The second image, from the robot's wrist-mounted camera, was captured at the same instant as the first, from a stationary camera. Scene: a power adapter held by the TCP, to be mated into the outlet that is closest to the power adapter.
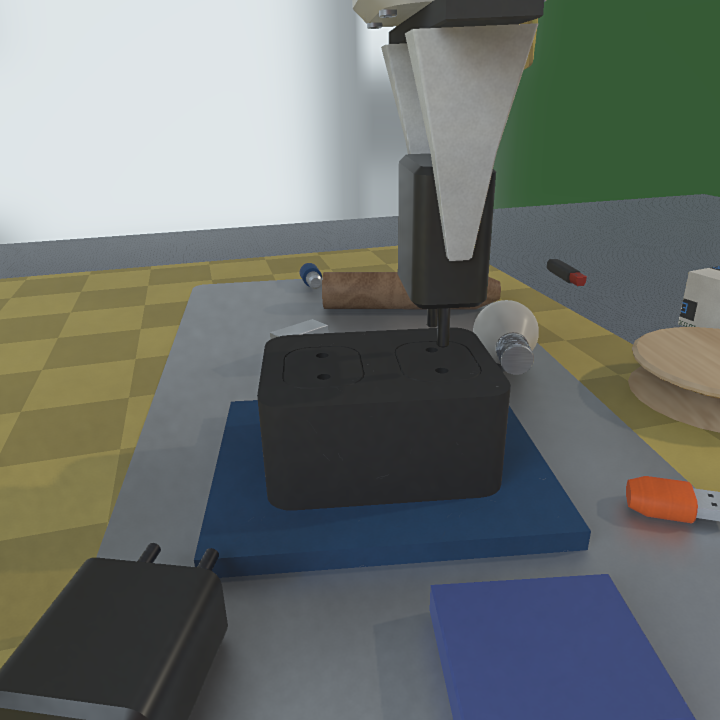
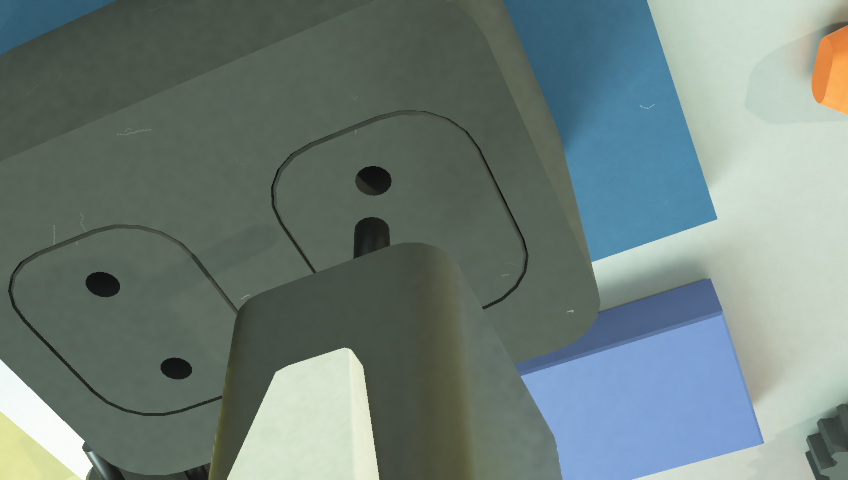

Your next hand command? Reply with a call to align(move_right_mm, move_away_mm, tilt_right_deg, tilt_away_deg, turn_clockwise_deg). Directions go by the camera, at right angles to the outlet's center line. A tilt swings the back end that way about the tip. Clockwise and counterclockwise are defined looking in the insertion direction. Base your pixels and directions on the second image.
align(0.0, -0.1, 0, 0, 0)
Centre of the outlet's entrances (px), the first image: (436, 359)
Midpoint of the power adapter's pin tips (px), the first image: (437, 335)
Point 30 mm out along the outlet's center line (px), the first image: (439, 283)
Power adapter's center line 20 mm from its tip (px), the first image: (439, 283)
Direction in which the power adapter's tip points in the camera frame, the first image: [0.02, 0.91, 0.42]
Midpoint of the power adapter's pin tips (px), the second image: (403, 280)
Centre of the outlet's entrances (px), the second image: (403, 231)
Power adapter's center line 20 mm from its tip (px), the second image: (406, 395)
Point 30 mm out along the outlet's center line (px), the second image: (406, 394)
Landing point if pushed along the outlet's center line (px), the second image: (403, 232)
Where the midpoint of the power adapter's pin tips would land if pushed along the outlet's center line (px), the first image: (436, 359)

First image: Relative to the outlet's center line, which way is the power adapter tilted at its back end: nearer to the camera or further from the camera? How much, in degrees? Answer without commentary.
0°
